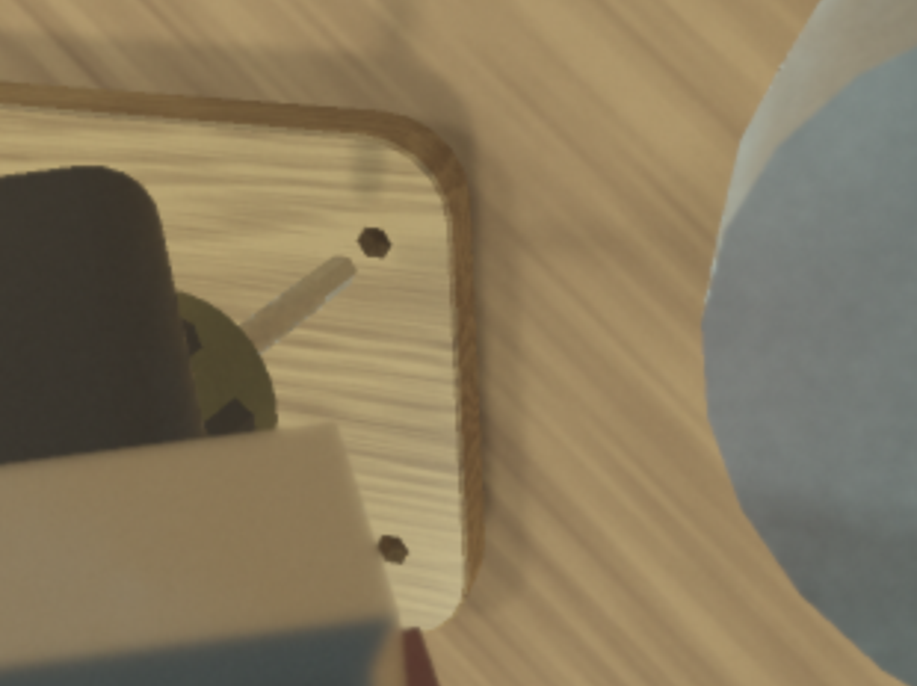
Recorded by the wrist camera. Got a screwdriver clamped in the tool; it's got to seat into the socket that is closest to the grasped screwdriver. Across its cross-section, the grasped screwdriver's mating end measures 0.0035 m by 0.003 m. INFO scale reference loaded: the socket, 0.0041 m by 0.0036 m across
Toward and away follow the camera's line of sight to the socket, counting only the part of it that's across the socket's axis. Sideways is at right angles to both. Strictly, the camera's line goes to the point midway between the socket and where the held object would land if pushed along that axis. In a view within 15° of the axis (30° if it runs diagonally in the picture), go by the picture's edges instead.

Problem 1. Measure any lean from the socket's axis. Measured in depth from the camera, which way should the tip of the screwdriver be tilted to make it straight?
Toward the camera

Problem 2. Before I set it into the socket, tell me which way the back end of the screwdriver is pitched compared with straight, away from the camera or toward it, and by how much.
Toward the camera by 7°

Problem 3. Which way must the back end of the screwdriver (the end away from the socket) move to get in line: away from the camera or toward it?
Away from the camera

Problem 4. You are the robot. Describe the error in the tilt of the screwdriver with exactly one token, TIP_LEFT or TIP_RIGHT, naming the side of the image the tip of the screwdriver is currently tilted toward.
TIP_RIGHT

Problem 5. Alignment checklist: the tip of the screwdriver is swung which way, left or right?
right

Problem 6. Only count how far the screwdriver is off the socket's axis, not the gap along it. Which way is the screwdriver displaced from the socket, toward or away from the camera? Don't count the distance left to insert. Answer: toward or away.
away

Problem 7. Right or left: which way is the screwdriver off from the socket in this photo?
It's off to the left.

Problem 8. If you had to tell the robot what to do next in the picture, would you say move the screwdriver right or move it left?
I'd say move it right.

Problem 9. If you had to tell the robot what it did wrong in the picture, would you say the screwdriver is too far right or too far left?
I'd say it's too far left.
